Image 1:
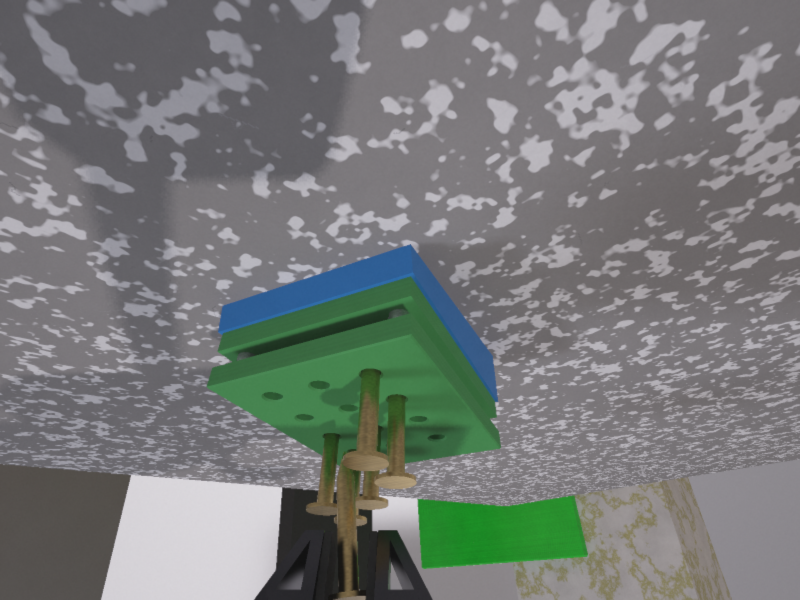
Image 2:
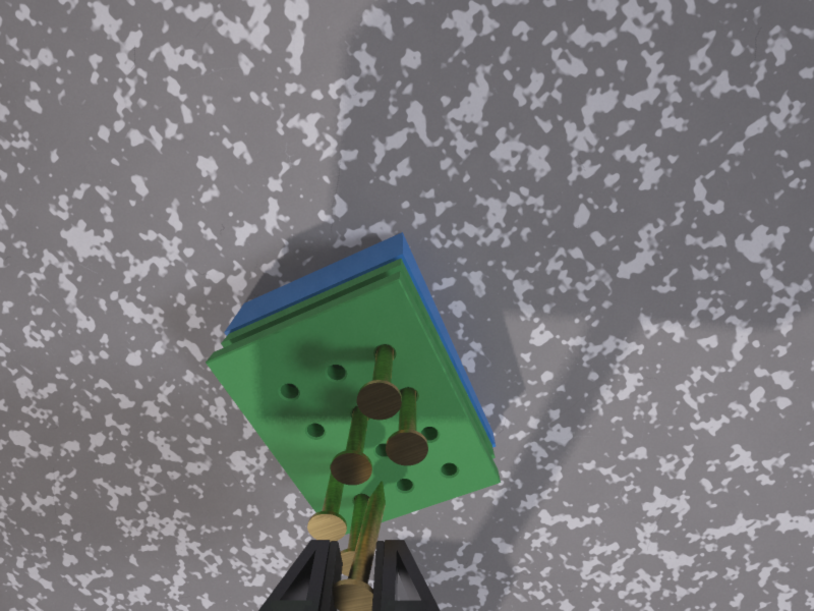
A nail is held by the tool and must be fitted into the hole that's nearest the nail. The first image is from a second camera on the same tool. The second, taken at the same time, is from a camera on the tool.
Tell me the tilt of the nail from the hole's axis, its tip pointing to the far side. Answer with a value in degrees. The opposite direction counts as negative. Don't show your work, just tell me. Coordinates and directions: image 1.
+1
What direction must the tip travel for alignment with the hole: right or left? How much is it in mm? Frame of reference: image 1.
0.2 mm right
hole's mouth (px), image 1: (349, 409)
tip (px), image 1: (344, 451)
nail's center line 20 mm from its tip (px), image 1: (347, 538)
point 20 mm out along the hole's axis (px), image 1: (342, 485)
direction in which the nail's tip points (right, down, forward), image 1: [-0.11, -0.78, 0.62]
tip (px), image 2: (381, 482)
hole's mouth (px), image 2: (383, 451)
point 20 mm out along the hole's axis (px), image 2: (378, 507)
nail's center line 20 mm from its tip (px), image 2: (365, 548)
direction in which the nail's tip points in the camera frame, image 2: [0.11, -0.40, 0.91]
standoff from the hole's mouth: 11.7 mm
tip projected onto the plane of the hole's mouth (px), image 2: (384, 451)
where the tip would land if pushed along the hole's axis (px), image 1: (348, 409)
